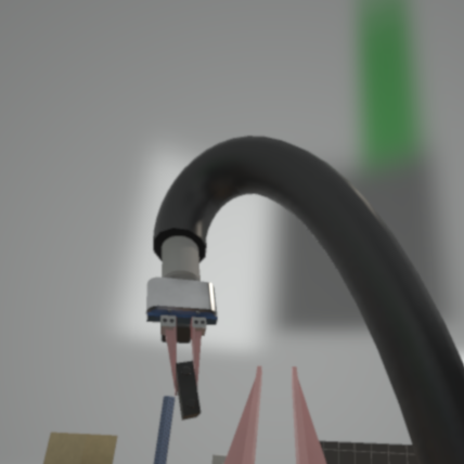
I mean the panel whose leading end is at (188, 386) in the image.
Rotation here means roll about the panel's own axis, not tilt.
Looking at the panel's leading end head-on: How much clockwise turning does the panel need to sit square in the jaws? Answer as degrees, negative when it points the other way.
8.1
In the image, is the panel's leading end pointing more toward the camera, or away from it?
toward
